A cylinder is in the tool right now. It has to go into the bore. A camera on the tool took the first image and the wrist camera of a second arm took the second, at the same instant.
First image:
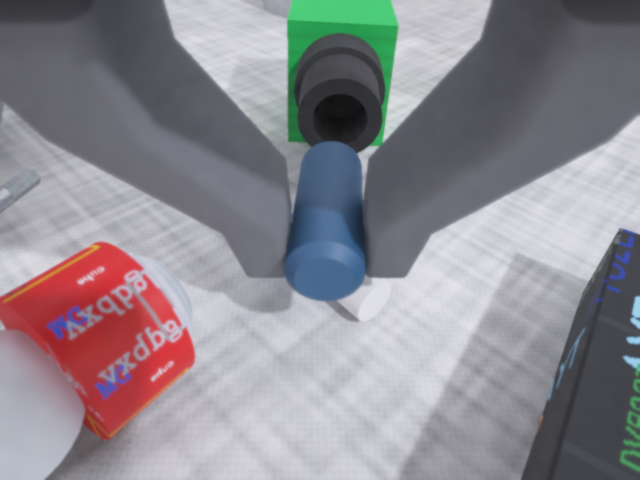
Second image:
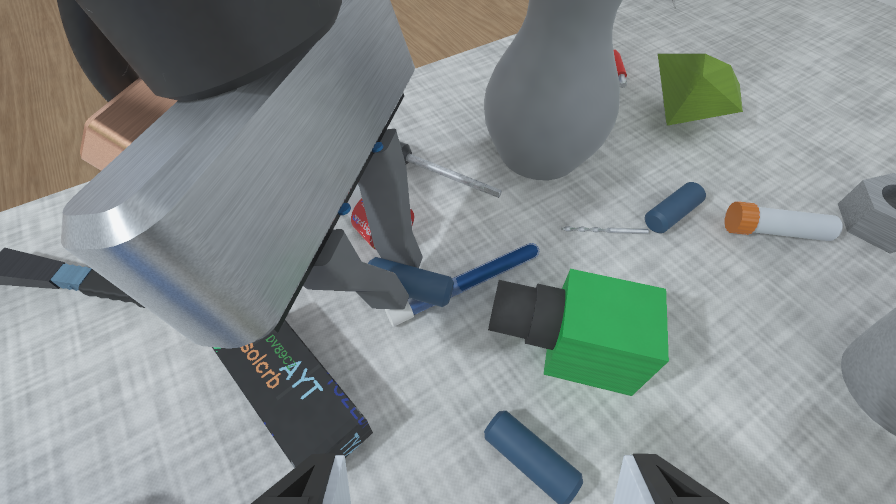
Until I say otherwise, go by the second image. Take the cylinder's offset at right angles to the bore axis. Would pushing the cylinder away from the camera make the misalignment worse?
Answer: Yes

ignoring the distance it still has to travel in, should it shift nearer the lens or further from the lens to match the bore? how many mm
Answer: nearer the lens, 2 mm

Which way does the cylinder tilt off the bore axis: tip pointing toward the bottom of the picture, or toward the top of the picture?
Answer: down

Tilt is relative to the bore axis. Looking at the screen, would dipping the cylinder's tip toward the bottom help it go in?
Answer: No

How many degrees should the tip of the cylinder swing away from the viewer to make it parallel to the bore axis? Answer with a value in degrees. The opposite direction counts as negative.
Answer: -1.3

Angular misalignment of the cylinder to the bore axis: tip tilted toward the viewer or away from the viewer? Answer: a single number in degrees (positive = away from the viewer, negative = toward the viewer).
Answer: 1.3

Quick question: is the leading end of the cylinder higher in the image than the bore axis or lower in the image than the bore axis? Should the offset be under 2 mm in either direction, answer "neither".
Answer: neither
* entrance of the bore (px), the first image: (339, 119)
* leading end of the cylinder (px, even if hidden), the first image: (331, 164)
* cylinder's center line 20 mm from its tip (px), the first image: (328, 213)
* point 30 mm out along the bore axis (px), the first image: (340, 182)
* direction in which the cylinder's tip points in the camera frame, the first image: [0.04, -0.61, 0.79]
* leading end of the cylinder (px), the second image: (450, 293)
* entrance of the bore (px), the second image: (493, 304)
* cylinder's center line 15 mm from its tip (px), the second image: (419, 284)
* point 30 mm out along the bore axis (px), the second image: (428, 290)
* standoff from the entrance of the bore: 20 mm
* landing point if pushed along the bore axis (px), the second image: (494, 302)
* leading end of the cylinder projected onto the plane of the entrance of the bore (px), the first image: (332, 124)
